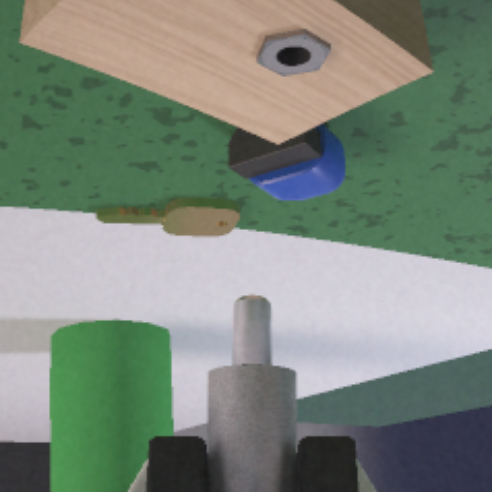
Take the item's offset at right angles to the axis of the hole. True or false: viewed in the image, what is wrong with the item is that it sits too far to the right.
False
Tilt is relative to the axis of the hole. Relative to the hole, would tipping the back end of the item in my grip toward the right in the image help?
Yes
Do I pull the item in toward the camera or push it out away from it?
Push it out away from the camera, 3.4 mm.
